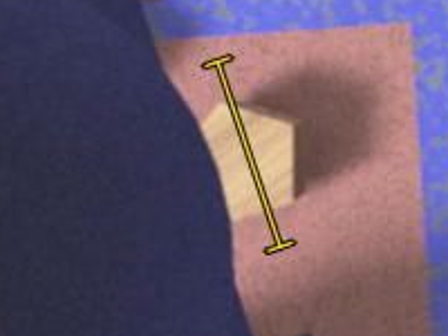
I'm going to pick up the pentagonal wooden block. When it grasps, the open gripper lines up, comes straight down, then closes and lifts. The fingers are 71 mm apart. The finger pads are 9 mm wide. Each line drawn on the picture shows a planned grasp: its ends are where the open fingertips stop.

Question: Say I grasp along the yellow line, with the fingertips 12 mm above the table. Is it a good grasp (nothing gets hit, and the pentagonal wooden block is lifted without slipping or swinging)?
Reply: Yes.
